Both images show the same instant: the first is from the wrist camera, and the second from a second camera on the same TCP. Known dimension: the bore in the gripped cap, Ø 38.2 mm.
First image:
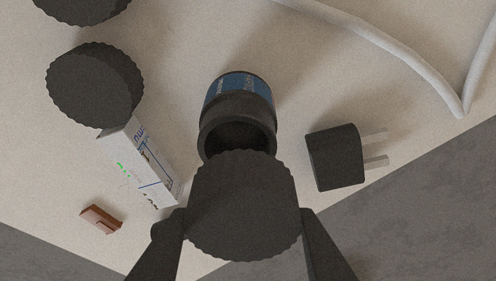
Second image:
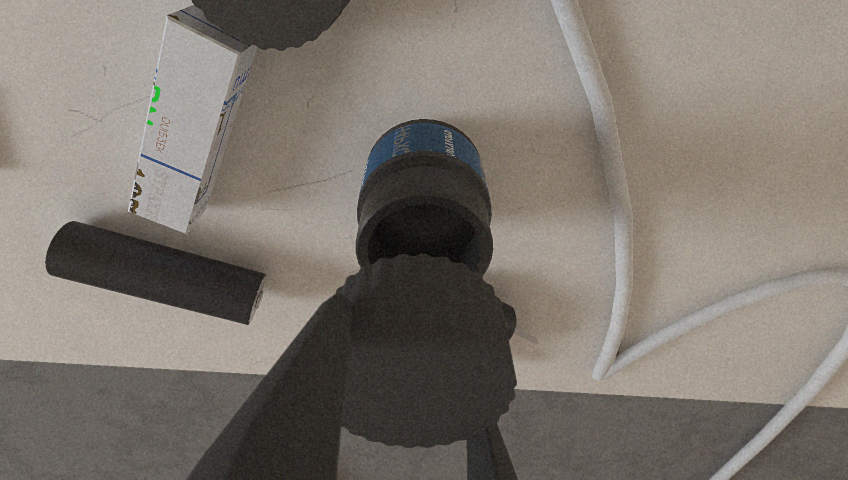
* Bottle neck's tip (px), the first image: (237, 149)
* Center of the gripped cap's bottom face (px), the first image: (243, 189)
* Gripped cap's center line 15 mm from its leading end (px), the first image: (243, 218)
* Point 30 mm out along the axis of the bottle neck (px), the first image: (234, 197)
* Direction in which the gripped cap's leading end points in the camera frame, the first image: [0.00, -0.58, 0.81]
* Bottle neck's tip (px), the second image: (424, 253)
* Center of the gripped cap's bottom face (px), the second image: (416, 322)
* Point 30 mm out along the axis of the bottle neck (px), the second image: (424, 336)
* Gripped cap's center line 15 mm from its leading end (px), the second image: (415, 373)
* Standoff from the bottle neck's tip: 20.1 mm
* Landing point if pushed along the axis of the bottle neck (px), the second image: (417, 270)
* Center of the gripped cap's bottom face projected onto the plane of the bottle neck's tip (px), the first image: (244, 158)
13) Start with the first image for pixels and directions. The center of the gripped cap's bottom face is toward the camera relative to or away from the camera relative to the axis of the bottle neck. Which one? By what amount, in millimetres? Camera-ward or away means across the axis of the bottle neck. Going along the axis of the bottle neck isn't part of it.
Away, 5.2 mm
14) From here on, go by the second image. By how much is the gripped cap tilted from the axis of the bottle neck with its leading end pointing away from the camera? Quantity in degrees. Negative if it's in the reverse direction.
0
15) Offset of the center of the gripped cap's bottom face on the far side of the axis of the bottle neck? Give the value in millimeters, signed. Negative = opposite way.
+6.0
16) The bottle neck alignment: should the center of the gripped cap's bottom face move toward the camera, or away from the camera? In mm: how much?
Toward, 6.0 mm
